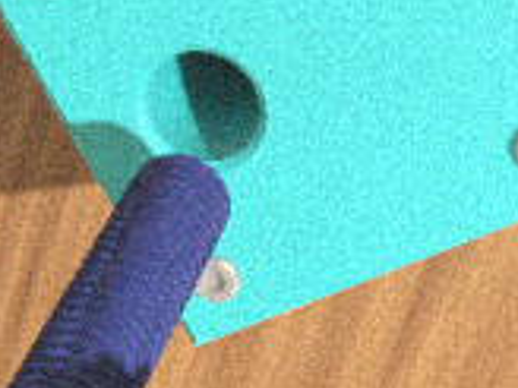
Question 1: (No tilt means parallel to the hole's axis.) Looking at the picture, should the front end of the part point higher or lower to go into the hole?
lower

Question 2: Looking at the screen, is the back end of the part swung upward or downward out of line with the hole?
downward

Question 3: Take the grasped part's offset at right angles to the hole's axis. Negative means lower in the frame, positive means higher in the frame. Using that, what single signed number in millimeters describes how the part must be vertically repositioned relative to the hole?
+4.0 mm

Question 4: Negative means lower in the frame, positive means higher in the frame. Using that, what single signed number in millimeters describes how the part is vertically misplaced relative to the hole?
-4.0 mm
